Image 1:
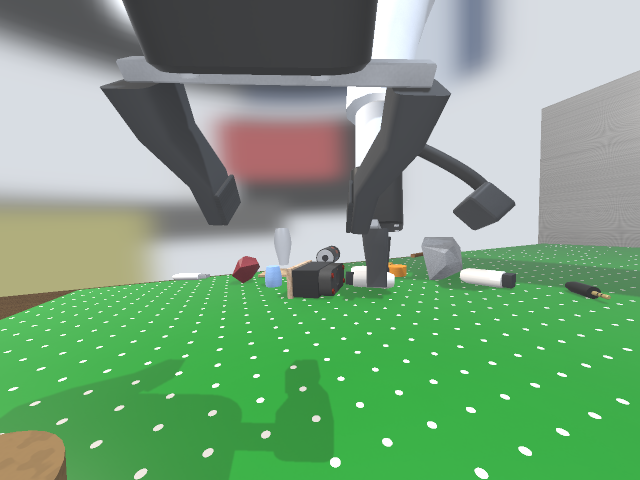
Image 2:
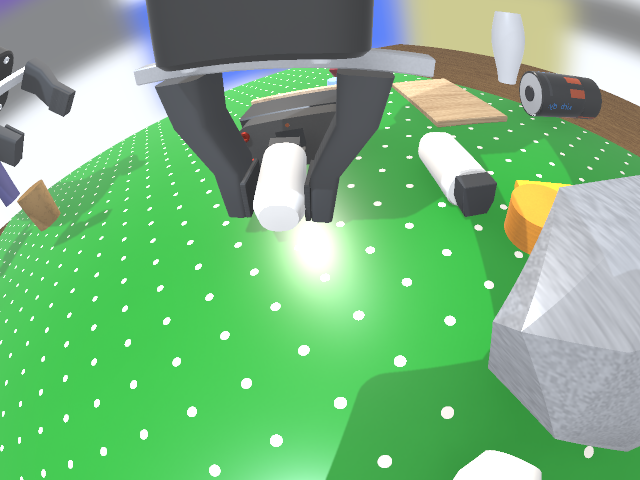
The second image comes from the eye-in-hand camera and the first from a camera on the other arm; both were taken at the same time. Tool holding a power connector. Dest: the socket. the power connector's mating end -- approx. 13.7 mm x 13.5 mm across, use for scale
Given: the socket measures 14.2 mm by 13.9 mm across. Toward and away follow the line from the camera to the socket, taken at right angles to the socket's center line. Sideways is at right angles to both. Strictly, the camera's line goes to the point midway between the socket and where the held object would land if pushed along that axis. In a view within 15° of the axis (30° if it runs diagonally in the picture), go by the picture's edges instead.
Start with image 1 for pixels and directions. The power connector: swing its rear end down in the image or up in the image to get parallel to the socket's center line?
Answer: Up
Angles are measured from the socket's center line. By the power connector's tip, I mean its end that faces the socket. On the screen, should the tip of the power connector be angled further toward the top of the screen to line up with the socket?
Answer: No
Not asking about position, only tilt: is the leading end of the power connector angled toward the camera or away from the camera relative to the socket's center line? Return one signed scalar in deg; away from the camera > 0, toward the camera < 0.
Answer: -8
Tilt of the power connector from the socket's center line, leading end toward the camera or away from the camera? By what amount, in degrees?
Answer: 8° toward
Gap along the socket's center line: 9.2 mm
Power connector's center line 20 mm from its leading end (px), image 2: x=283, y=172
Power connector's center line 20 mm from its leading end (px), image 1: x=365, y=279
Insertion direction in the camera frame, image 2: [0.10, -0.69, 0.72]
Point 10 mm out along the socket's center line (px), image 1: x=346, y=278
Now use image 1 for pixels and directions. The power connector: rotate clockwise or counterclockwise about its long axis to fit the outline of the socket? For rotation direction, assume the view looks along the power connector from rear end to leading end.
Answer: Counterclockwise
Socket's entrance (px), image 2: x=291, y=142
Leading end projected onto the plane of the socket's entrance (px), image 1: x=337, y=277
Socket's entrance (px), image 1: x=337, y=278
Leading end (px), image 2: x=286, y=149
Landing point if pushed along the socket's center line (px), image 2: x=289, y=141
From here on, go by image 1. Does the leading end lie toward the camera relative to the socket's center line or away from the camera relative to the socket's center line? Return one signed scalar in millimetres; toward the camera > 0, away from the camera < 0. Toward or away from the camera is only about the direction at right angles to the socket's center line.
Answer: 1.2
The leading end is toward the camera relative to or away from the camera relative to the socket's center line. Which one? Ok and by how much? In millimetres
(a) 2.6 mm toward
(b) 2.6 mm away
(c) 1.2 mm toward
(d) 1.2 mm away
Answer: c
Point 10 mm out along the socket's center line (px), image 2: x=288, y=151
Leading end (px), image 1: x=346, y=277
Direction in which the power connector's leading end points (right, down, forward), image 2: [-0.04, -0.72, 0.69]
